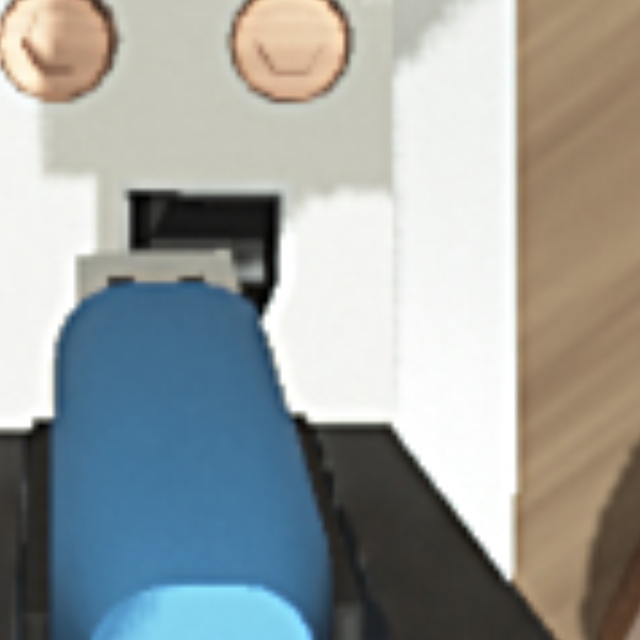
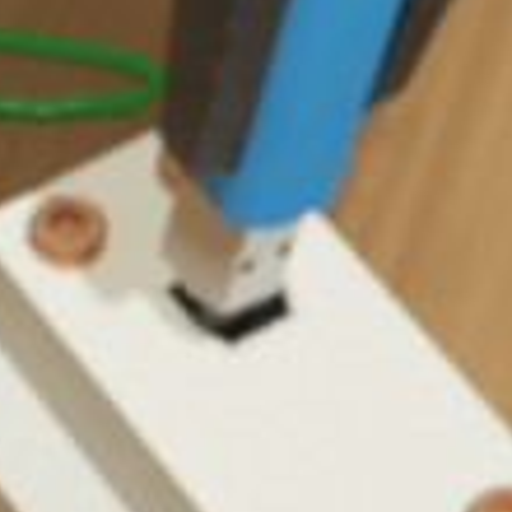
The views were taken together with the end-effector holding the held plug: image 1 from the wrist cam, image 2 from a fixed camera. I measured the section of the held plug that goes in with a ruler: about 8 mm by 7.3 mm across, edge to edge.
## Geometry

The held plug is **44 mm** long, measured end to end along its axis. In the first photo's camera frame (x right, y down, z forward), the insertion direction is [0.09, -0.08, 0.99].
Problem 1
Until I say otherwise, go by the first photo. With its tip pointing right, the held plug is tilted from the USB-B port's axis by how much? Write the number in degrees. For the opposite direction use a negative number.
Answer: -8

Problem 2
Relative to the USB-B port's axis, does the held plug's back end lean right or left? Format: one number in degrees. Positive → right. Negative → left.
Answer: 8

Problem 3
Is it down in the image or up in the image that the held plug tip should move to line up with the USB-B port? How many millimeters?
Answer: up, 1.5 mm

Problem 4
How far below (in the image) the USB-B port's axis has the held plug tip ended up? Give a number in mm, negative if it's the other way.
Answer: 1.5

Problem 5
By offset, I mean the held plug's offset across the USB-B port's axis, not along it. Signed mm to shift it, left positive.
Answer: -2.2 mm

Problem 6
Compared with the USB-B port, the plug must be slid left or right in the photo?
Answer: Right

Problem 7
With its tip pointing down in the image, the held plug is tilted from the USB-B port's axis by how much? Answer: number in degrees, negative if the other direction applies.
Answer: -4

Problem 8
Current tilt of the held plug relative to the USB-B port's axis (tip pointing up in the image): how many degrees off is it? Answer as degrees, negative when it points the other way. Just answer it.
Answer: 4
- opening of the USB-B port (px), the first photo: [205, 262]
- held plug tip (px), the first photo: [153, 319]
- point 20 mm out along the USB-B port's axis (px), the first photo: [173, 352]
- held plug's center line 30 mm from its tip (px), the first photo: [180, 540]
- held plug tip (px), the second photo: [225, 269]
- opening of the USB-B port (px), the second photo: [234, 298]
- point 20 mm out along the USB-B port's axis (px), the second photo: [245, 140]
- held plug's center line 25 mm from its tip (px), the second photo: [289, 57]
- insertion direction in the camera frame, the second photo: [-0.01, 0.59, 0.81]
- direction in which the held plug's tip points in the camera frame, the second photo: [-0.16, 0.60, 0.79]
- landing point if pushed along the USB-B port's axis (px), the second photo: [221, 323]
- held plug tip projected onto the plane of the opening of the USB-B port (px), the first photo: [165, 289]

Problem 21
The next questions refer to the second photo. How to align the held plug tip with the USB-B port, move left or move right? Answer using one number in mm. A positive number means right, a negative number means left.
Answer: 0.8

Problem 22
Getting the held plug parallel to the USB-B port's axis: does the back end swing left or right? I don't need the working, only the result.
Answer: left

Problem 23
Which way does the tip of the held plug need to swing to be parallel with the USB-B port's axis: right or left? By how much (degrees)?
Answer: right, 8 degrees
